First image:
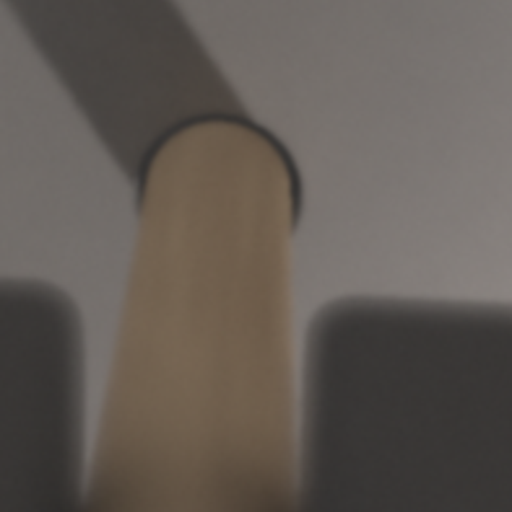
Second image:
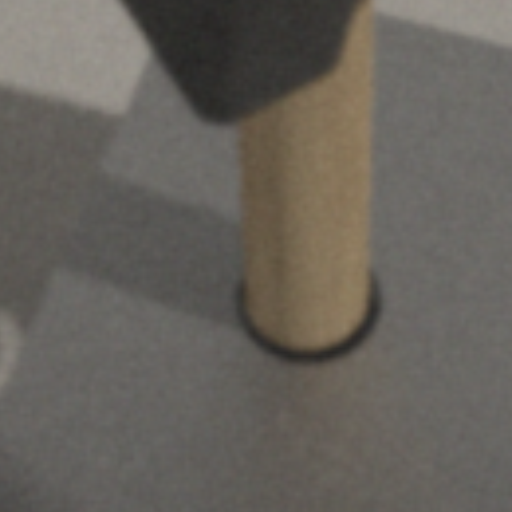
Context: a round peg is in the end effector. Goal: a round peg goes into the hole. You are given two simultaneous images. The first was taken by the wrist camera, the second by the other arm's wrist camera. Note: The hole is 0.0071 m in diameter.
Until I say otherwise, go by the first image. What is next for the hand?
It's lined up and straight, so guide it straight in.
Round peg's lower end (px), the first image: [218, 191]
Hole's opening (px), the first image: [218, 194]
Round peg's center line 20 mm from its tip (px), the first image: [202, 370]
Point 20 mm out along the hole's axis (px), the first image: [202, 374]
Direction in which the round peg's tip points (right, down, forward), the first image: [0.10, -0.14, 0.98]
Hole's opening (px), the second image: [308, 301]
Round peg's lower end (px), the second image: [306, 296]
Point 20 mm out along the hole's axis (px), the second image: [305, 55]
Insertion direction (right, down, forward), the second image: [0.01, 0.49, 0.87]
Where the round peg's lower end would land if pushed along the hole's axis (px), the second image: [306, 298]
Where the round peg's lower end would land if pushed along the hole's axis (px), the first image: [218, 190]
